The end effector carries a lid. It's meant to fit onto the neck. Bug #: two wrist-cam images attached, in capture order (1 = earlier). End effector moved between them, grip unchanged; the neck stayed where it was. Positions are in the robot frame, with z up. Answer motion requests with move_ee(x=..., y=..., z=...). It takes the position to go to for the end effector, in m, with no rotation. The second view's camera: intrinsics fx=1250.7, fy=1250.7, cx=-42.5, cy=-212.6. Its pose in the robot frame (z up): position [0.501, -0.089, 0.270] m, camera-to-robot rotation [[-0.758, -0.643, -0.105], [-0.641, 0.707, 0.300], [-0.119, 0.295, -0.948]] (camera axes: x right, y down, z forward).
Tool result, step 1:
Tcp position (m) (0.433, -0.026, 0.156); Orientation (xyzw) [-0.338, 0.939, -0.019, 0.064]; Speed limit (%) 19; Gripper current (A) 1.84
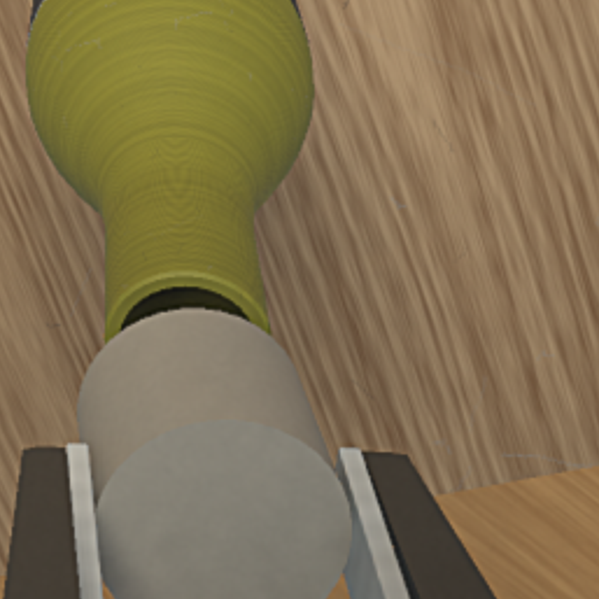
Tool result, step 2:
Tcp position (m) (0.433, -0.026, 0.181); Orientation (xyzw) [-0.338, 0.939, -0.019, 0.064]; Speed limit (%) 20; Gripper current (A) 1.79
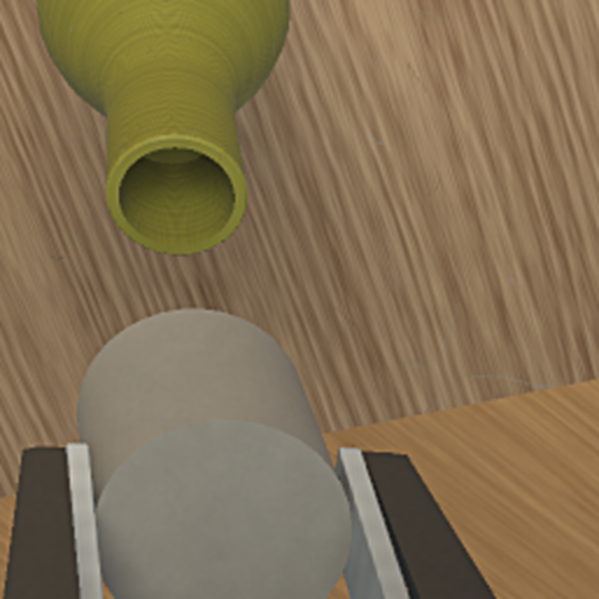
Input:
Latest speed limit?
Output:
20%

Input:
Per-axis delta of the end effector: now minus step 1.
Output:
(0.000, 0.000, 0.025)

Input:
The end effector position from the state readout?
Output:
(0.433, -0.026, 0.181)

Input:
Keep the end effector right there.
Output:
move_ee(x=0.433, y=-0.026, z=0.181)
